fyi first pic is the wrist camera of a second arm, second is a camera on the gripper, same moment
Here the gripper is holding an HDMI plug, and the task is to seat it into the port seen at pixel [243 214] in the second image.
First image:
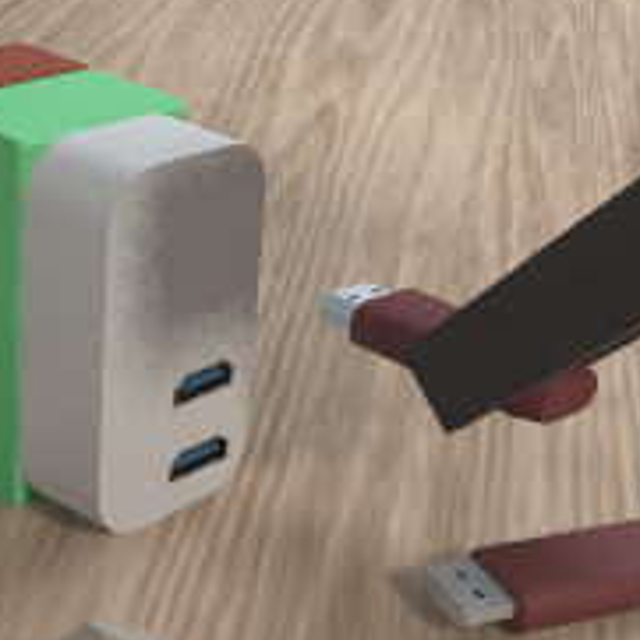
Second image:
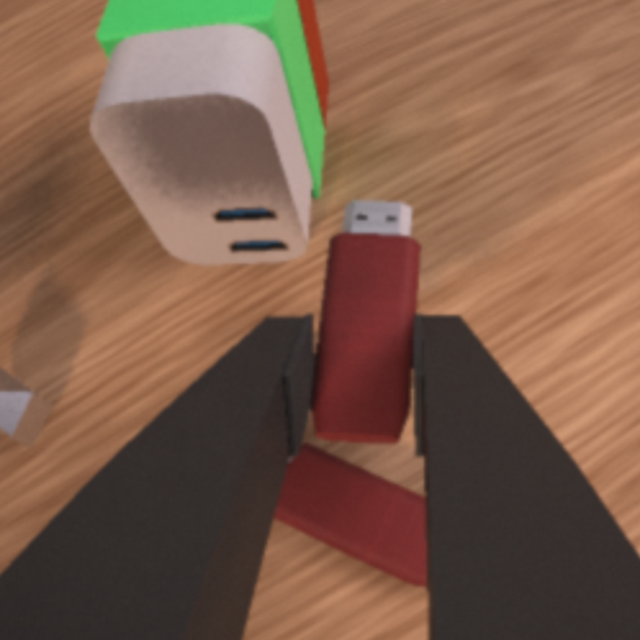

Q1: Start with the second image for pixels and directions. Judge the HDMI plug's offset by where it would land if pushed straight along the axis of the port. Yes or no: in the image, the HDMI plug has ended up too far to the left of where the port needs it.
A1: No
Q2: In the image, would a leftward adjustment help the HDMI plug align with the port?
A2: Yes
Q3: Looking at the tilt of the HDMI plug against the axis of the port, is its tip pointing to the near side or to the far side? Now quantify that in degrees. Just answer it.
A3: near side, 1 deg
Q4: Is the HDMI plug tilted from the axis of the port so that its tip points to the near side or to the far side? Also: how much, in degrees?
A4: near side, 1 deg
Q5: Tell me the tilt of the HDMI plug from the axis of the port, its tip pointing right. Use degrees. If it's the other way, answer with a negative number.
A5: 4
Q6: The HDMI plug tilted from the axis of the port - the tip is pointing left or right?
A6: right
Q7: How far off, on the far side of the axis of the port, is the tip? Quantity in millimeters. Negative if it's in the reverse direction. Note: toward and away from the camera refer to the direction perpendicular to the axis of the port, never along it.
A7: -14.6
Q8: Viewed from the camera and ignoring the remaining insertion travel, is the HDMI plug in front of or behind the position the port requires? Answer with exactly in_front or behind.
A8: in_front
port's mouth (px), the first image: (204, 381)
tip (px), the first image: (345, 298)
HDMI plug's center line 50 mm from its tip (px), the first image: (568, 397)
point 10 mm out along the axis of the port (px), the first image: (247, 401)
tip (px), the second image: (378, 206)
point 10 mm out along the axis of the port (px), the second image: (239, 252)
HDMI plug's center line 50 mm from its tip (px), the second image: (357, 436)
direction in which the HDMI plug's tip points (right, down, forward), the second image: [0.06, -0.93, 0.36]
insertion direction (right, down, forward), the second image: [0.00, -0.93, 0.37]
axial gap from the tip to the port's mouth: 4.6 mm
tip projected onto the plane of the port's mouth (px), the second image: (379, 188)
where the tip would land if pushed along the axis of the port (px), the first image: (325, 290)
